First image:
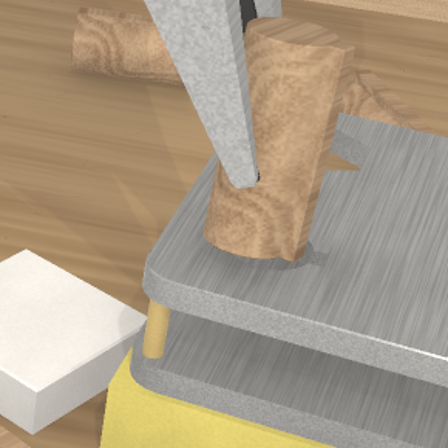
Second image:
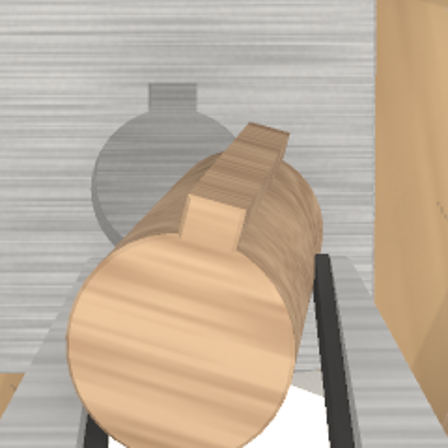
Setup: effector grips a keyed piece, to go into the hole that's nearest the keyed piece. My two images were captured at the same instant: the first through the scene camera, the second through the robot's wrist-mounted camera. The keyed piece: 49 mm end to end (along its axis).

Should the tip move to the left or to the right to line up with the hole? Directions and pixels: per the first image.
Right
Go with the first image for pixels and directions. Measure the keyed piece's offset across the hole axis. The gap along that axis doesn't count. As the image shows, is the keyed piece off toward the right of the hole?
No
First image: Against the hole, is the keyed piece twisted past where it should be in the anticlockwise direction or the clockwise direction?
clockwise
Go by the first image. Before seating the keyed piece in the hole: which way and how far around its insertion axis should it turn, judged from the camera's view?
counterclockwise 14°
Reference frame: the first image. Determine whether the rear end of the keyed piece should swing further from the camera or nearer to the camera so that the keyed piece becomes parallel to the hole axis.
Nearer
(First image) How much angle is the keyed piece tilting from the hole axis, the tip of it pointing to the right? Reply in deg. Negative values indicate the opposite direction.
-2
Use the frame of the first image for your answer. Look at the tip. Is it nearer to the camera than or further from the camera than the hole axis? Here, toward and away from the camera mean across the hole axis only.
Nearer
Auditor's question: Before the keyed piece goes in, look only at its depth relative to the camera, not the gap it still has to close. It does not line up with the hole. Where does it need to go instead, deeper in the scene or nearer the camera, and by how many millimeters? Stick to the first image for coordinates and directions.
Deeper in the scene, 8.3 mm
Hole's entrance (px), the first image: (268, 245)
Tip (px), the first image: (246, 240)
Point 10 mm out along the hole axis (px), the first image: (276, 208)
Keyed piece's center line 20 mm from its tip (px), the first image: (264, 158)
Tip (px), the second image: (243, 228)
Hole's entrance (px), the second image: (172, 189)
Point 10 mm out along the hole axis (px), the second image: (169, 205)
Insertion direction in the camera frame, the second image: [-0.02, -0.04, 1.00]
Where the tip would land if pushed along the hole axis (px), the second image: (242, 219)
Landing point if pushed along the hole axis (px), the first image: (242, 259)
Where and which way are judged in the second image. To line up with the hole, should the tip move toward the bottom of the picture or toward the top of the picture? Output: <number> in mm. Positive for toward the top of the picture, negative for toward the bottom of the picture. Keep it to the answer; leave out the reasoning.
3.9
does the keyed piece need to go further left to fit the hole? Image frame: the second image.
yes
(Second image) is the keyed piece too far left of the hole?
no
